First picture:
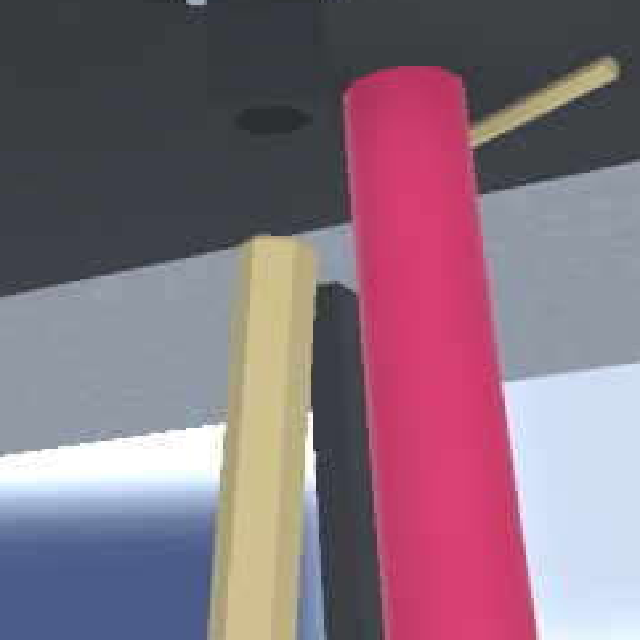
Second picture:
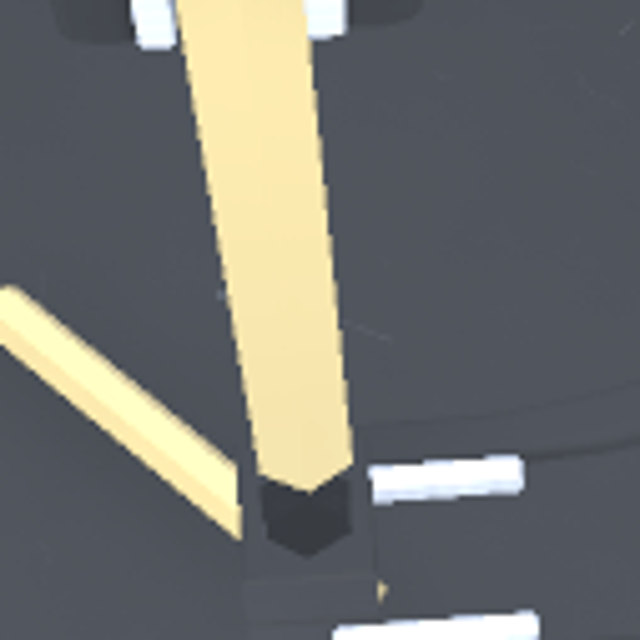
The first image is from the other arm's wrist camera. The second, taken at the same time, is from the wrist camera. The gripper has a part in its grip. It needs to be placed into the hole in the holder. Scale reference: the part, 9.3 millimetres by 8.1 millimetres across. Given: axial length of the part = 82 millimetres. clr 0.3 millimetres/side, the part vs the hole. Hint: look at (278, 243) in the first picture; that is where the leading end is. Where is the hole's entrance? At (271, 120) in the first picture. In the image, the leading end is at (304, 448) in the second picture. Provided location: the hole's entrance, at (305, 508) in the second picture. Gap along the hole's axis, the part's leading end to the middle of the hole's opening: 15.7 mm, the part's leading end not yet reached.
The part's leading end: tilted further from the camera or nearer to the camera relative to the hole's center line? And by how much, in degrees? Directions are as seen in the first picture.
nearer, 2.1°
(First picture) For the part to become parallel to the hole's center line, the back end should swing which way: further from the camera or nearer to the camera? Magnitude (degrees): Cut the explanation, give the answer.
nearer, 2.1°
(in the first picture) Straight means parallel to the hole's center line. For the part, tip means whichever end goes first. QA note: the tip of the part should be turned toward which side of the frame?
Left
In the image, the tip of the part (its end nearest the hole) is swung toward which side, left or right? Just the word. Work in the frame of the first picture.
right
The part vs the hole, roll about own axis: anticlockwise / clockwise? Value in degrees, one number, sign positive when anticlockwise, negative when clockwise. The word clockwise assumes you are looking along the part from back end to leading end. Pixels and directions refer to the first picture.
+3.0
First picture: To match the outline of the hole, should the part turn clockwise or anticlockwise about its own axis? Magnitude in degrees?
clockwise, 3.0°
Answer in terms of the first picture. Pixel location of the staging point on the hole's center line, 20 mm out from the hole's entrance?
(280, 280)
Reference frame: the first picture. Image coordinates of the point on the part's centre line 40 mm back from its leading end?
(253, 609)
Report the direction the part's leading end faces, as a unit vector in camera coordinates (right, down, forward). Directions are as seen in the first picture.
[0.07, -0.94, 0.33]
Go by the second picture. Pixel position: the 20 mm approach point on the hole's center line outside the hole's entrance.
(300, 430)
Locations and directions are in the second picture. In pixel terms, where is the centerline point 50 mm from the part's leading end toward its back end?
(256, 111)
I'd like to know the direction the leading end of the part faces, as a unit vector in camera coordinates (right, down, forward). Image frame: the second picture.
[0.08, 0.52, 0.85]
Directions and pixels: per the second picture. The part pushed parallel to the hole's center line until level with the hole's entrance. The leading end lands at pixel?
(308, 508)
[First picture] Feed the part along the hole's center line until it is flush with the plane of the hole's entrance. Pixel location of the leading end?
(271, 119)
